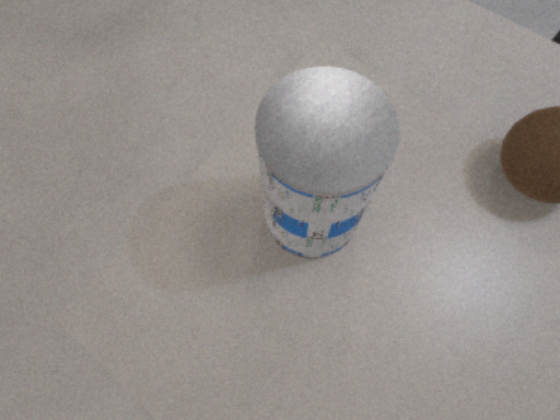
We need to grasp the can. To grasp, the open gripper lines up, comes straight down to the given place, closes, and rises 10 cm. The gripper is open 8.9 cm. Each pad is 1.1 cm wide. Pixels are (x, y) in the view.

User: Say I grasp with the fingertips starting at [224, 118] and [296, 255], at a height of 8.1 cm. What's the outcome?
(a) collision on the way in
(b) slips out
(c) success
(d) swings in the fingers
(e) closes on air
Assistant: b
